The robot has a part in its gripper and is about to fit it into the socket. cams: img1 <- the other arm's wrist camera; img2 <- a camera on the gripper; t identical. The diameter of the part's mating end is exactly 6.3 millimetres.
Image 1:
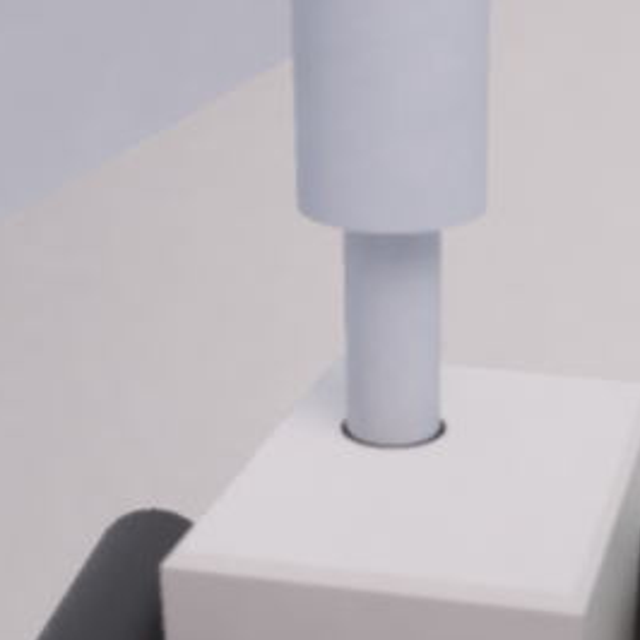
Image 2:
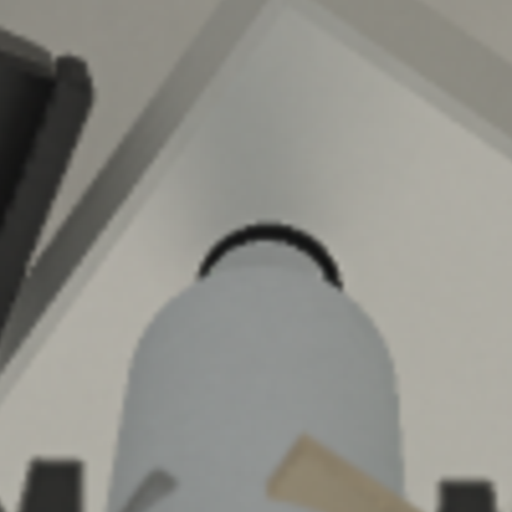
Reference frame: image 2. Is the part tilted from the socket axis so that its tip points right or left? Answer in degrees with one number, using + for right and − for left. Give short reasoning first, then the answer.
Tip at (266, 302)
20 mm back along its center line: (260, 428)
If it were straight, that would be at (258, 427)
The difference has a component of 2.1 px right
At about 23.24 px/mm, that's 2.1 / 23.24 = 0.1 mm
Its tail end leans asin(0.1 / 20) = 0° that way
Answer: 0
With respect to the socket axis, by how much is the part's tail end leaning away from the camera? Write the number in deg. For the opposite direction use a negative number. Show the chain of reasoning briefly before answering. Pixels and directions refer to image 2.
If it were straight, the part would be seen about 16° from end-on
It's seen about 16° from end-on
Its tail end leans 16 - 16 = 0°
Answer: 0
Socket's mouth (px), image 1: (393, 427)
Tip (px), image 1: (393, 427)
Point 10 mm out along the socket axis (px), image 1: (392, 286)
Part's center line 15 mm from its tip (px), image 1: (392, 211)
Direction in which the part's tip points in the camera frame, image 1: [-0.03, 0.91, 0.42]
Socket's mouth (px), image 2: (268, 294)
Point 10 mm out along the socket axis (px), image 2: (265, 352)
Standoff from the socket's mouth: 0.2 mm
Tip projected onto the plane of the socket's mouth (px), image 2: (266, 301)
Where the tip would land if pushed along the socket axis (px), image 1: (393, 429)
